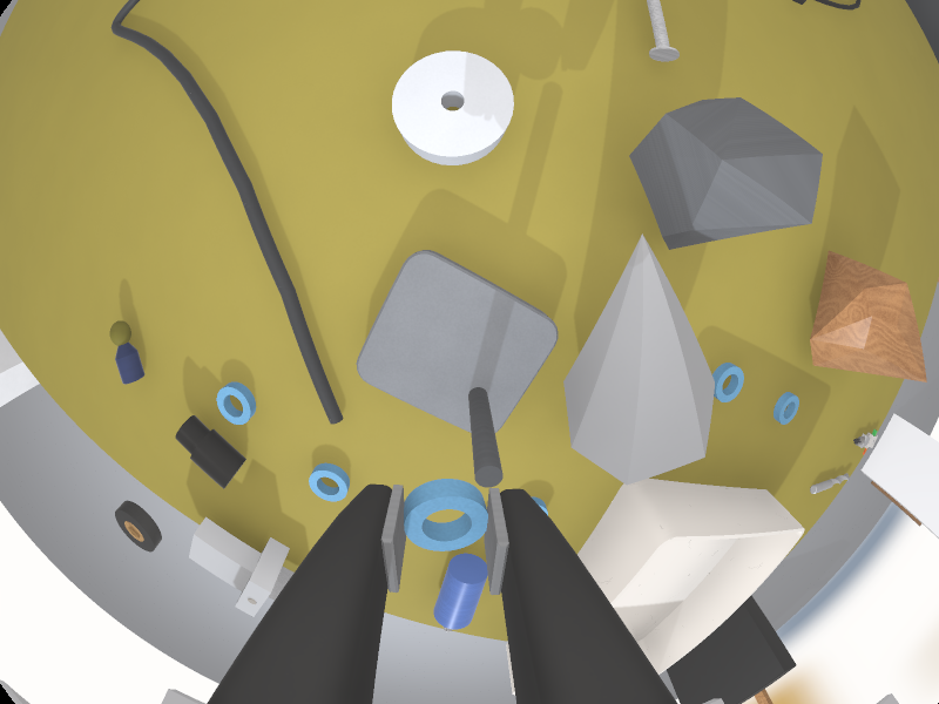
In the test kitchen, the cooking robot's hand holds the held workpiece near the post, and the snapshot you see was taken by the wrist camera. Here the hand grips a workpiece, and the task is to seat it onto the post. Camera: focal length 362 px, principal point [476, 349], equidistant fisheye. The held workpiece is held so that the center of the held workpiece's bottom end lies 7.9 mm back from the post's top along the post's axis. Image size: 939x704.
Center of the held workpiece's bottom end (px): [444, 507]
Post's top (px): [488, 476]
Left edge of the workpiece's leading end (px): [403, 511]
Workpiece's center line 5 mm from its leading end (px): [446, 524]
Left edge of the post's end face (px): [474, 477]
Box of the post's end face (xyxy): [474, 465, 502, 487]
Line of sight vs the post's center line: 39°
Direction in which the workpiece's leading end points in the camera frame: [-0.18, -0.36, 0.91]
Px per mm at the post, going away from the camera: 3.3
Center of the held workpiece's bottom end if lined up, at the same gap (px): [491, 499]
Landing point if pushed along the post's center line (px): [444, 484]
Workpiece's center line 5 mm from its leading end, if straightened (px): [443, 523]
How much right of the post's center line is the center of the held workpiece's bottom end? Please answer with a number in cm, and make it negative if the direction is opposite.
-1.05
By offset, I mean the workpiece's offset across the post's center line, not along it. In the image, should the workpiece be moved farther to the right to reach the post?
Yes
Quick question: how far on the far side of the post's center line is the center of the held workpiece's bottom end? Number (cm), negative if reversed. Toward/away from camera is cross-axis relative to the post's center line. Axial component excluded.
0.18
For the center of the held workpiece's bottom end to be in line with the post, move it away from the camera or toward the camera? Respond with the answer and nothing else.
Toward
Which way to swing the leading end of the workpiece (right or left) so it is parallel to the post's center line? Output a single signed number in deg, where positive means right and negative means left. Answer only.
7
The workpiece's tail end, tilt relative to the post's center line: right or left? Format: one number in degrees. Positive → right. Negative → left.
7
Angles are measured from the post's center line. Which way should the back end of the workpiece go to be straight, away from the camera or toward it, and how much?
Toward the camera, 3 degrees.
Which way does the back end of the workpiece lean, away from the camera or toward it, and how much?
Away from the camera, 3 degrees.
